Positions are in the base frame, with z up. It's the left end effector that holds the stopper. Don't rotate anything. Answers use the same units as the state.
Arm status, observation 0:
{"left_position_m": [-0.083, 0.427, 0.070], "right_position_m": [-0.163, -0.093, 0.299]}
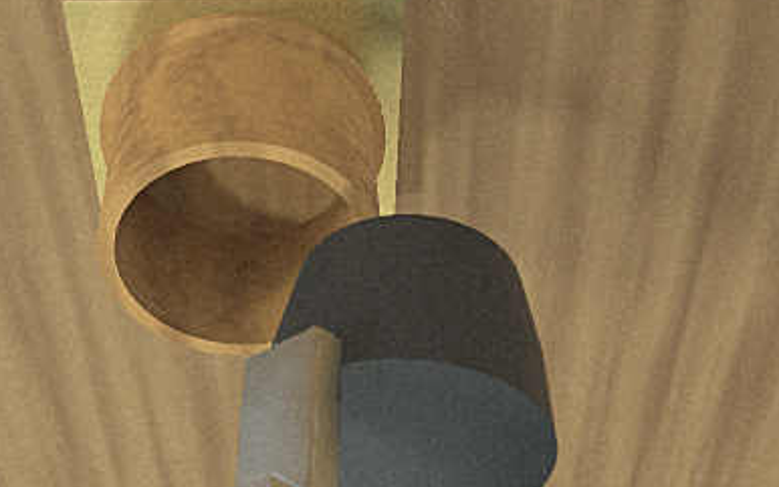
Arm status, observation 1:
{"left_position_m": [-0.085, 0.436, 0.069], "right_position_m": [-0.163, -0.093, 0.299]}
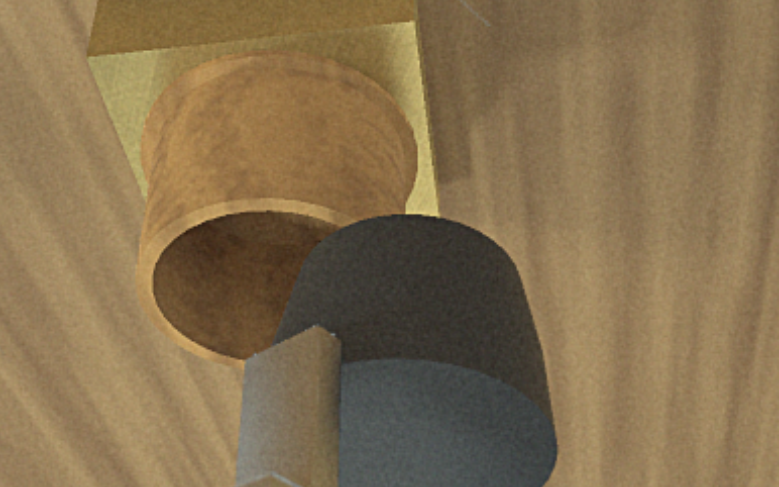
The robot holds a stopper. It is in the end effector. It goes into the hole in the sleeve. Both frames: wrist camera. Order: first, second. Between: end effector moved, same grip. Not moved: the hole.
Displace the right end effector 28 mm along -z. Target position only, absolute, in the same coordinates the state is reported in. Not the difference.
[-0.163, -0.093, 0.271]
